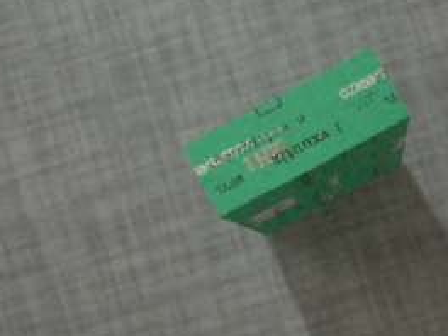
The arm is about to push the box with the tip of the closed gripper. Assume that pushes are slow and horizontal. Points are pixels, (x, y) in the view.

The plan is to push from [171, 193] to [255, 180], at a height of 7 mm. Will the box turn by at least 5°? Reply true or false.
false
